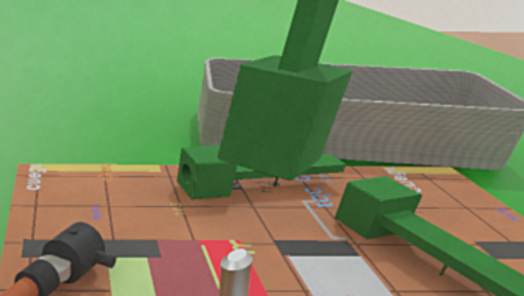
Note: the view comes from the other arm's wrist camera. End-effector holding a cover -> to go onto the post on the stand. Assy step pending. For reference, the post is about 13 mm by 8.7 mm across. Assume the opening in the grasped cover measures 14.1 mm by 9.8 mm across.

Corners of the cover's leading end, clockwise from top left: (215, 158), (251, 139), (321, 159), (291, 182)
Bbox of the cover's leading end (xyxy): [215, 139, 321, 182]
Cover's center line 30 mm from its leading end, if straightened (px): (284, 31)
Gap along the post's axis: 31.3 mm
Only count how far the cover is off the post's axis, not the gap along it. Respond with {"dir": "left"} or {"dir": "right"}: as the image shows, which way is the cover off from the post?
{"dir": "right"}
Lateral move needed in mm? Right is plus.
-6.3 mm
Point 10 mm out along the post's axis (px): (239, 225)
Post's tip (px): (237, 255)
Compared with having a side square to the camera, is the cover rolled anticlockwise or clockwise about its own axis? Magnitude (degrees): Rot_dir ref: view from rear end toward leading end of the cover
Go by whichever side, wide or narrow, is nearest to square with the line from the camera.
Clockwise, 15°
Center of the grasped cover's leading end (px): (269, 159)
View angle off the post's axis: 63°
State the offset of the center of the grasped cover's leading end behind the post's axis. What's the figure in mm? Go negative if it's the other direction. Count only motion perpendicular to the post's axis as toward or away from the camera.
-4.4
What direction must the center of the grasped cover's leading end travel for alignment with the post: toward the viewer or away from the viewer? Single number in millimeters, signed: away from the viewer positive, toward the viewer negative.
4.4
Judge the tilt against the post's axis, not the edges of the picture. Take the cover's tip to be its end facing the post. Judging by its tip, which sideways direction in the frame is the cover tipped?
Left
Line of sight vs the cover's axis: 74°
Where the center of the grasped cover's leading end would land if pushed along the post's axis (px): (257, 262)
